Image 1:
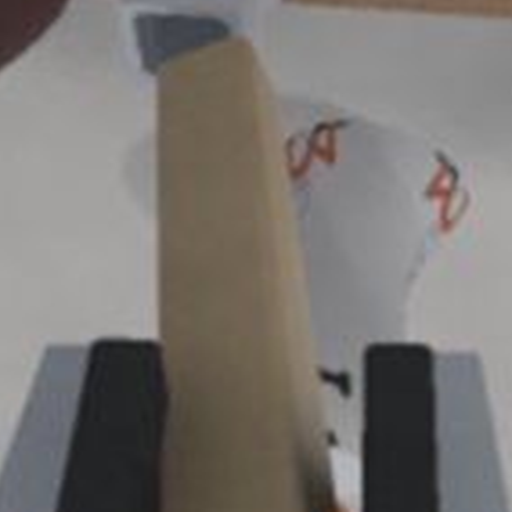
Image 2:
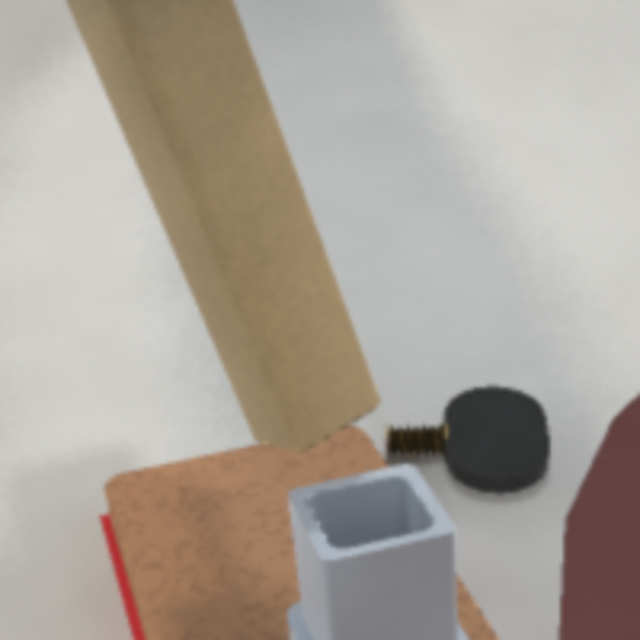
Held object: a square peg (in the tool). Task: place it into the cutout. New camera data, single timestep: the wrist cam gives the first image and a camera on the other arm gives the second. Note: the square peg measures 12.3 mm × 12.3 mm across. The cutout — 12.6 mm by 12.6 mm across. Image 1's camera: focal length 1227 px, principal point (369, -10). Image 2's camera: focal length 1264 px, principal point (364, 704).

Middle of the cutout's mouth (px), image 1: (184, 49)
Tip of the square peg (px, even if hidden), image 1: (217, 84)
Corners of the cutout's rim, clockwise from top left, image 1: (131, 12), (227, 19), (234, 84), (143, 77)
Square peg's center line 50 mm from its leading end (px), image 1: (243, 406)
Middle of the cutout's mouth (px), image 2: (369, 510)
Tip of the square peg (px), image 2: (318, 424)
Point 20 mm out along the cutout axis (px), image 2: (358, 350)
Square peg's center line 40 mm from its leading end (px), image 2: (172, 58)
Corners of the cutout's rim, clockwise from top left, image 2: (303, 494), (403, 472), (438, 526), (333, 550)
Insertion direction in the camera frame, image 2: [0.06, 0.75, 0.66]
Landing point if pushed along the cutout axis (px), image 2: (324, 489)
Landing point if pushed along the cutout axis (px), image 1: (229, 33)

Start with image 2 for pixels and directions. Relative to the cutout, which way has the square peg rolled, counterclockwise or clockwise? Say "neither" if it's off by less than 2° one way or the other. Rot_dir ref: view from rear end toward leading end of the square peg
Counterclockwise

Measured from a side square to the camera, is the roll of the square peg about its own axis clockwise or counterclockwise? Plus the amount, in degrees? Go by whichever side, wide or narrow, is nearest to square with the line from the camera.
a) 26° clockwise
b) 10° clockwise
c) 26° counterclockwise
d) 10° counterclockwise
c

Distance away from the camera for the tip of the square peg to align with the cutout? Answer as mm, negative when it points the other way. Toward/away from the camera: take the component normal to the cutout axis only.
-5

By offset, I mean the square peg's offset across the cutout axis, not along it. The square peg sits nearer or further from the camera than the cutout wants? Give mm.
Further, 5 mm.

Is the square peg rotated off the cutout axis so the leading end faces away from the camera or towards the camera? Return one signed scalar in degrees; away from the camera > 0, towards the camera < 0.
-10

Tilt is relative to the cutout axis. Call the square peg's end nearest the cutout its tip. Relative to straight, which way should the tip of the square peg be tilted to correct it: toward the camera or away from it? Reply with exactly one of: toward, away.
away

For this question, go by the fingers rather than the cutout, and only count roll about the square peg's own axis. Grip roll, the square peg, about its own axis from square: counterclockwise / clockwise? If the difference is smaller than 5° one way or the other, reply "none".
Counterclockwise

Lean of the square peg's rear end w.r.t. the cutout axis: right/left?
Left

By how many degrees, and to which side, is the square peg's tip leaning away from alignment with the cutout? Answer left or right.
16 degrees, right

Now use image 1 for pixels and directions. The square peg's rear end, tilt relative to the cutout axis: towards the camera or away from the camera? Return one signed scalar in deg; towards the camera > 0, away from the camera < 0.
+16
